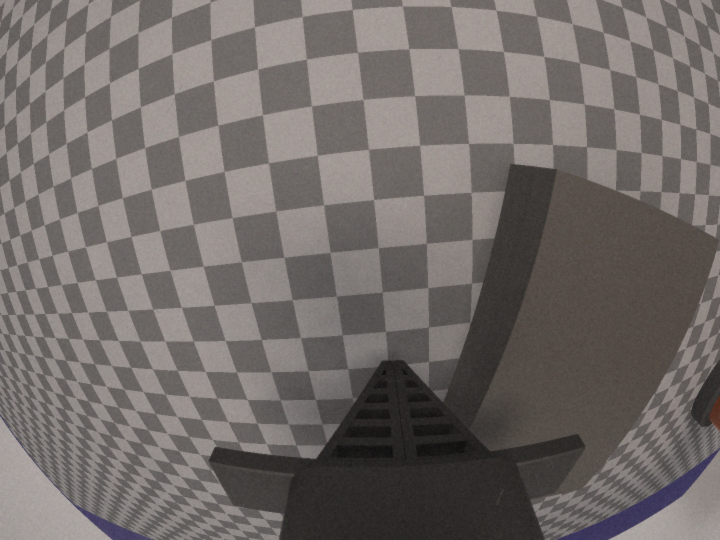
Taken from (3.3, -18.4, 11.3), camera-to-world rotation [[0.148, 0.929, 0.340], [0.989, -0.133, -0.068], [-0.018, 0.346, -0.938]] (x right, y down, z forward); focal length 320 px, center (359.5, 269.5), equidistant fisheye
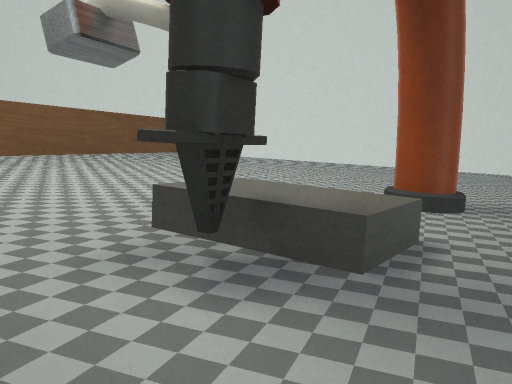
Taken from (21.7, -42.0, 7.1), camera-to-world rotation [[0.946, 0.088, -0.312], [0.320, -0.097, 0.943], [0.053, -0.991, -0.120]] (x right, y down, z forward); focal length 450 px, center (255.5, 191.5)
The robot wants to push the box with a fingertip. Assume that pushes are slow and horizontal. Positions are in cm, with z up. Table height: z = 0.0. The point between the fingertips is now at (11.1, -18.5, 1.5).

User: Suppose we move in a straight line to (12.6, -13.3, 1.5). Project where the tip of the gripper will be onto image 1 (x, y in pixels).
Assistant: (515, 376)

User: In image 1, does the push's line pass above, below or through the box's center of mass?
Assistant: Through it

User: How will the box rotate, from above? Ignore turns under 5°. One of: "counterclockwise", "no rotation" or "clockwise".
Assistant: no rotation

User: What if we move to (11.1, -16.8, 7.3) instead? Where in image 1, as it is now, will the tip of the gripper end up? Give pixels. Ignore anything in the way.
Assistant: (472, 493)

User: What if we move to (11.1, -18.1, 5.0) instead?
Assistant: (414, 436)

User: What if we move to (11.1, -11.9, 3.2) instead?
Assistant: (568, 365)
